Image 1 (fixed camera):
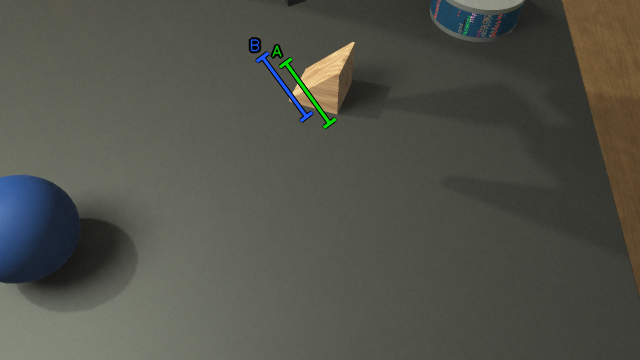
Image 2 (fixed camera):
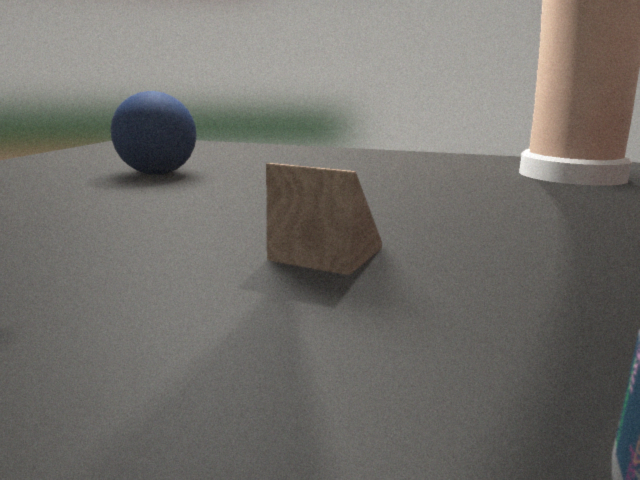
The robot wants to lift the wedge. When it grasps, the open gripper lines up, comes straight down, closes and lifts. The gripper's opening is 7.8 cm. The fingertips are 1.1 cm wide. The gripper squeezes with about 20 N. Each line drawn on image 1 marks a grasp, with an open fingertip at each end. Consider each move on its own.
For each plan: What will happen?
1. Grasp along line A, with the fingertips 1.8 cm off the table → It slips out of the fingers as they lift.
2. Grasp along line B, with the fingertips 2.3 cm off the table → The fingers miss it, and close on air.
